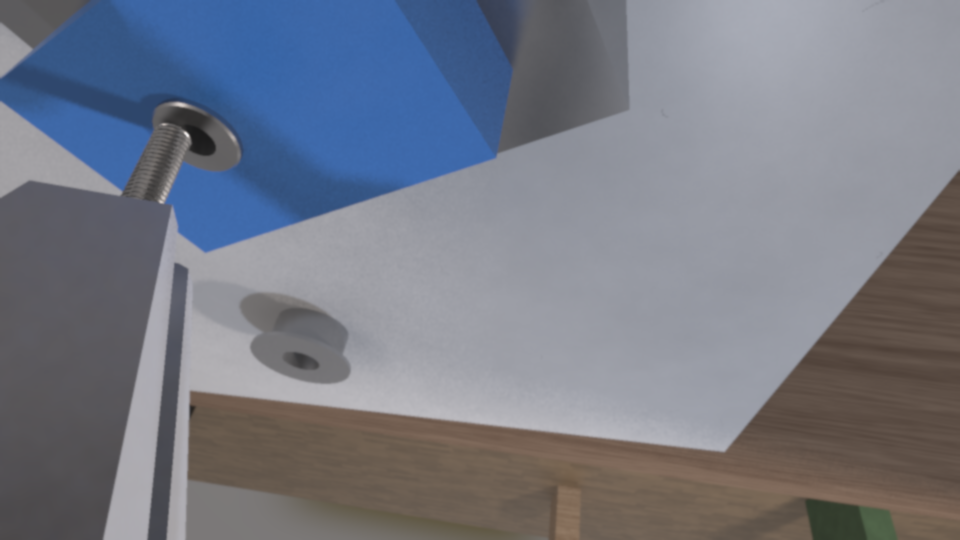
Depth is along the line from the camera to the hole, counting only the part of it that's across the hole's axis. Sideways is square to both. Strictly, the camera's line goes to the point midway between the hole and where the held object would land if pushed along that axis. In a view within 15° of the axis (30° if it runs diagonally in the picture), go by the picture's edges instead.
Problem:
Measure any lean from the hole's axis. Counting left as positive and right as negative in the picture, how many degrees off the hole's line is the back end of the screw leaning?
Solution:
-7°

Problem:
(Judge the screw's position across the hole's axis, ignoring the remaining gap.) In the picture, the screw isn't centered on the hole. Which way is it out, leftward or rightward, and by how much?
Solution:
Leftward, 3.2 mm

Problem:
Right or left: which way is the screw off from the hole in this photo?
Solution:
It's off to the left.
